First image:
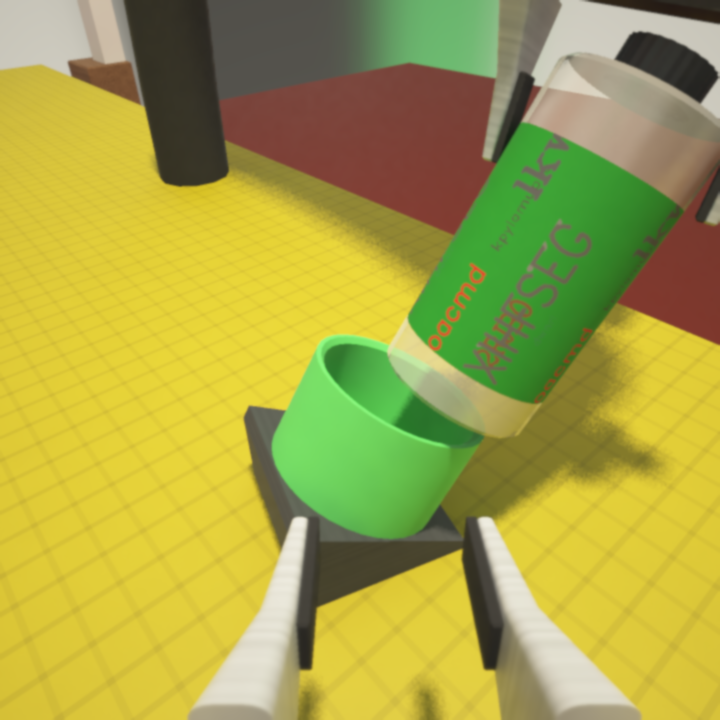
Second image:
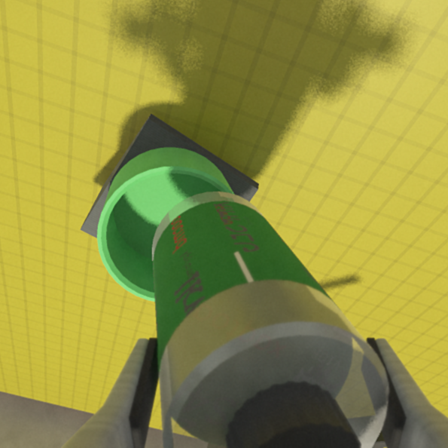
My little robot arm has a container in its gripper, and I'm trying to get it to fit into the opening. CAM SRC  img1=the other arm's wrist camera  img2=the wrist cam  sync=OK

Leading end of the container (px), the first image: [452, 390]
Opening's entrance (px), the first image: [402, 386]
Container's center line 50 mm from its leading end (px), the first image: [531, 270]
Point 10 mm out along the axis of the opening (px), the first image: [414, 364]
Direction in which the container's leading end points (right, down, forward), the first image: [-0.46, 0.81, 0.37]
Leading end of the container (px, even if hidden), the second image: [212, 247]
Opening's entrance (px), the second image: [174, 238]
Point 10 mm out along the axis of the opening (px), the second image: [175, 247]
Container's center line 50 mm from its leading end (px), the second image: [234, 302]
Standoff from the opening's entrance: 10.2 mm
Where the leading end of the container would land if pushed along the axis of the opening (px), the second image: [209, 239]
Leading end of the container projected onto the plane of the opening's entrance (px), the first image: [438, 412]

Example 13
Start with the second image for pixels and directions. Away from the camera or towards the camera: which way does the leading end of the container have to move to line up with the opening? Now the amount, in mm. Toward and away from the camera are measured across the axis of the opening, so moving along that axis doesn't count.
Towards, 4.0 mm

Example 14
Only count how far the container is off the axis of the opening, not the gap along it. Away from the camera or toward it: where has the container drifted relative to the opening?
Away from it

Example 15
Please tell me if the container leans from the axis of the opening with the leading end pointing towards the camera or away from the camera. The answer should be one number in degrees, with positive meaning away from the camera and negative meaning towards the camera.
+1

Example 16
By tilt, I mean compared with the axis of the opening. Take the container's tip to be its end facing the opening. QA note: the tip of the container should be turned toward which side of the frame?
Right

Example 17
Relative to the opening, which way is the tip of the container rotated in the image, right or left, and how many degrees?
Left, 2 degrees

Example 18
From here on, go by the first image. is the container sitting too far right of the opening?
yes

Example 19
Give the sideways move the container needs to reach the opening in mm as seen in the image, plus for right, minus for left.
-16.4 mm
